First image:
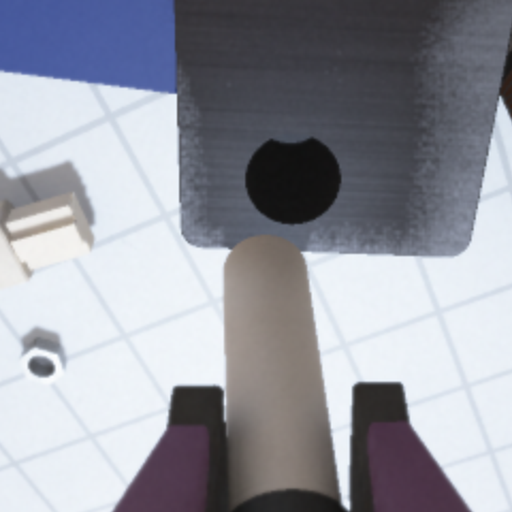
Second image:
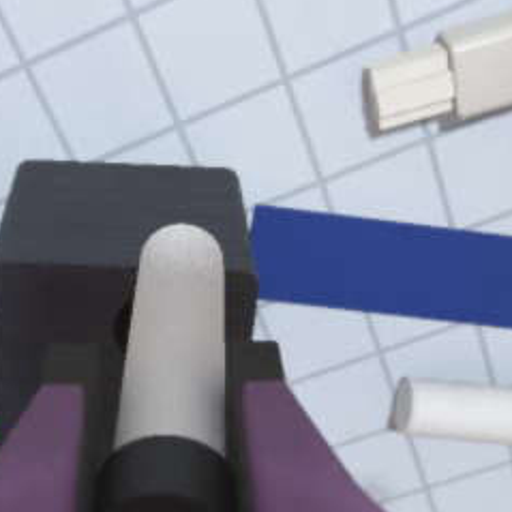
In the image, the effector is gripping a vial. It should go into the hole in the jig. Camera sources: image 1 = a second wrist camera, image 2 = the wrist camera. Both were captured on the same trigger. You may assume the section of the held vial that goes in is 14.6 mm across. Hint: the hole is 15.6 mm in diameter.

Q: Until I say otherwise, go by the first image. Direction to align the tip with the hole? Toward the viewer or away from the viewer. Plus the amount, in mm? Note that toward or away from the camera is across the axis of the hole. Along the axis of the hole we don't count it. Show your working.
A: The first image: tip at [264, 270], hole at [293, 180]
The second image: tip at [181, 260], hole at [154, 330]
Let g be the gap along the axis, d the offset away from the first image's camera, and s the offset to the right in the first image
s ≈ -4.8 mm
In the first image it looks 14.5 mm out along the axis: 0.42 g + 0.91 d + 0.03 s = 14.5
In the second image it looks -12.1 mm out along the axis: 0.51 g - 0.86 d = -12.1
Solving: g = 1.9 mm, d = 15.2 mm
Answer: 15.2 mm toward
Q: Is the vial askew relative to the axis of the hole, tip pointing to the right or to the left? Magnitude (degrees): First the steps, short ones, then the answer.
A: Tip at [264, 270]
50 mm back along its center line: [281, 464]
If it were straight, that would be at [261, 461]
The difference has a component of 19.7 px to the right
At about 7.45 px/mm, that's 19.7 / 7.45 = 2.6 mm
Its rear end leans asin(2.6 / 50) = 3° that way, so its tip points to the left
Answer: 3 deg left
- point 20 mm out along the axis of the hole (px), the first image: [294, 240]
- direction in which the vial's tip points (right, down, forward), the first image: [-0.06, -0.69, 0.73]
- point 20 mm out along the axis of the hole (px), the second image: [154, 390]
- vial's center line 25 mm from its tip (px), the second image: [177, 332]
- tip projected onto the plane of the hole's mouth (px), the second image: [181, 255]
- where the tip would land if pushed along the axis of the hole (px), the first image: [264, 264]
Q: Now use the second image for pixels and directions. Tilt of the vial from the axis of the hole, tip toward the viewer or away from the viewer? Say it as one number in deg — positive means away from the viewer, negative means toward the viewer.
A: 1
